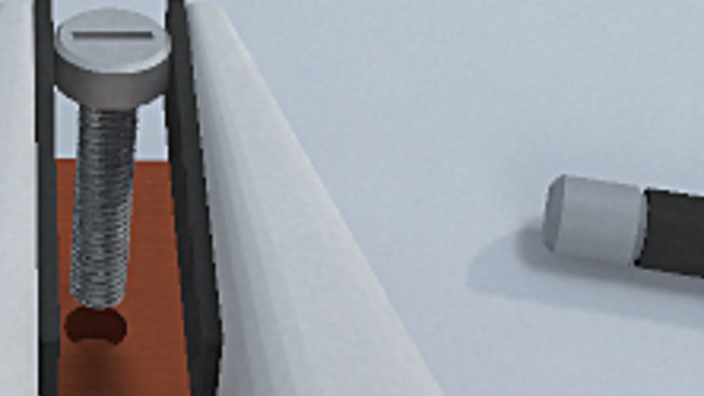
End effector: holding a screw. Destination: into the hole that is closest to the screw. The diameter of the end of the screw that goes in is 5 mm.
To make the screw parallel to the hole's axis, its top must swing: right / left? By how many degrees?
0°
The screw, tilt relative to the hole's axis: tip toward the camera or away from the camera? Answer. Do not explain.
toward
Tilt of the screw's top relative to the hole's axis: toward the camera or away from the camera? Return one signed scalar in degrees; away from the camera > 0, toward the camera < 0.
6
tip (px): (97, 291)
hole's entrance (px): (95, 327)
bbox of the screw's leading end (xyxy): [70, 274, 125, 309]
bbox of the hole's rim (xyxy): [64, 304, 127, 350]
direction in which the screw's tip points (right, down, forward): [-0.01, 0.86, 0.52]
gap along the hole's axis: 4.5 mm
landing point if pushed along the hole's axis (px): (95, 327)
